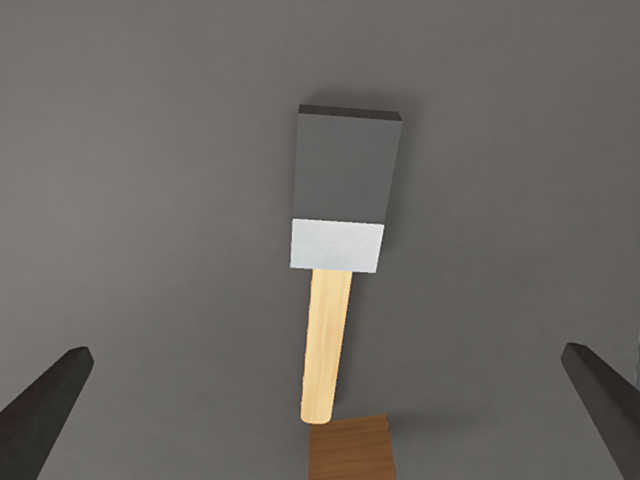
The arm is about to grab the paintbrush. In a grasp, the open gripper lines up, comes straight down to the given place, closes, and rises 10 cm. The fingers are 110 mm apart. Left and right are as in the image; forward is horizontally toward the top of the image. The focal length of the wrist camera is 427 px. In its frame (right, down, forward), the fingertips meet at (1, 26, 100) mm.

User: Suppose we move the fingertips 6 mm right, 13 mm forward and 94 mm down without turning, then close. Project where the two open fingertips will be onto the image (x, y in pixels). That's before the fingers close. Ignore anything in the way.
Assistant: (201, 151) and (476, 147)

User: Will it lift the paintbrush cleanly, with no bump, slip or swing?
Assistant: Yes.

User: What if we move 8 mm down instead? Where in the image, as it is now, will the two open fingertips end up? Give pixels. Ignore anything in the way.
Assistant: (105, 330) and (548, 326)
